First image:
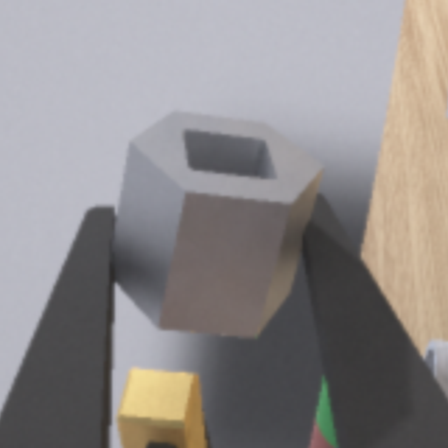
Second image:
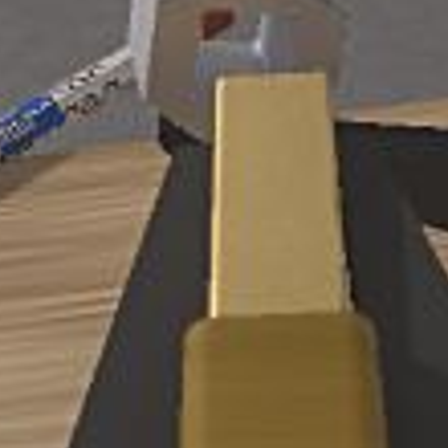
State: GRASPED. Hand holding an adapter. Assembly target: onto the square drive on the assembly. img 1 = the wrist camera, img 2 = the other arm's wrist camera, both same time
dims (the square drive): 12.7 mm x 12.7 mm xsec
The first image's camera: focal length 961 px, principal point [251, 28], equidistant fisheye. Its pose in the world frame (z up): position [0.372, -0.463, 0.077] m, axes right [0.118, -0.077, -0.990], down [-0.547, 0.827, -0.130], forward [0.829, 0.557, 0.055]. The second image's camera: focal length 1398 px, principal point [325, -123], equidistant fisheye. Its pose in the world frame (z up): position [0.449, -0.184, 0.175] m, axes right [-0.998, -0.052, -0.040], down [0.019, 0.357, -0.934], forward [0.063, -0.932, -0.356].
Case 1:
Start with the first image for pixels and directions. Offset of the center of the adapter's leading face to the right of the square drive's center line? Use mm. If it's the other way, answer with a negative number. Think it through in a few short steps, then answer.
Leading end at [199, 285], square drive at [157, 394]
Gap along the axis ≈ 23.2 mm
Pushed straight on, it lands at [207, 380]
Its miss has a component of 51.3 px to the right
Scale that way ≈ 5.77 px/mm
Offset = 51.3 / 5.77 = 8.9 mm
Answer: 8.9

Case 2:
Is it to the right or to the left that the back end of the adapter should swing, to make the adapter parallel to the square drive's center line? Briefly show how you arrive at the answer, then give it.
Leading end at [199, 285]
20 mm back along its center line: [223, 177]
If it were straight, that would be at [191, 186]
The difference has a component of 33.5 px to the right
At about 6.75 px/mm, that's 33.5 / 6.75 = 5.0 mm
Its back end leans asin(5.0 / 20) = 14° that way, so its leading end points to the left
Answer: left

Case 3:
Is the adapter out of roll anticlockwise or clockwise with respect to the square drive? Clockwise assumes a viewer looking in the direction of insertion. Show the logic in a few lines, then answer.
Across its leading end, its midline runs from [112, 276] to [283, 293]
Matched to the square drive, that would run from [114, 264] to [284, 304]
So it's rolled about 13° anticlockwise
Answer: anticlockwise

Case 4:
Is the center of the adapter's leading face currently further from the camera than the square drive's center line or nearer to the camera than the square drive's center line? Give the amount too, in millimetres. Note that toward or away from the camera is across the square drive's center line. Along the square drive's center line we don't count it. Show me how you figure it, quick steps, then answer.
The first image: leading end at [199, 285], square drive at [157, 394]
The second image: leading end at [245, 59], square drive at [275, 114]
Let g be the gap along the axis, d the offset away from the first image's camera, and s the offset to the right in the first image
s ≈ 8.9 mm
In the first image it looks 16.4 mm out along the axis: 0.65 g + 0.76 d - 0.03 s = 16.4
In the second image it looks -3.8 mm across the axis (right is positive): -0.98 d - 0.21 s = -3.8
Solving: g = 23.3 mm, d = 2.0 mm
Answer: 2.0 mm further

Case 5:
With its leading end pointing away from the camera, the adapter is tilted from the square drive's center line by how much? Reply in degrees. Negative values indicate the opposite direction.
-7
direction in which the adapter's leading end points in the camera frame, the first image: [-0.20, 0.93, 0.32]
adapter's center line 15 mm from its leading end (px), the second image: [228, 20]
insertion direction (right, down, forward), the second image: [0.04, 0.46, -0.89]
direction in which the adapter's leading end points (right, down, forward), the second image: [0.21, 0.24, -0.95]
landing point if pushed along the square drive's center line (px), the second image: [245, 170]

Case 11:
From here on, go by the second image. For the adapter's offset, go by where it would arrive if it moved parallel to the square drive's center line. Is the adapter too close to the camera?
No.

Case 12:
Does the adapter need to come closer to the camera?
Yes.

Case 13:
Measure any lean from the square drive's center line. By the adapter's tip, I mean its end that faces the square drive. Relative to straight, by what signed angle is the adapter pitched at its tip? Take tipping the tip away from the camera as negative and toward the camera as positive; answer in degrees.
+13°

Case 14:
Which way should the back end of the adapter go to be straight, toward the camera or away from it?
Toward the camera, by 13°.
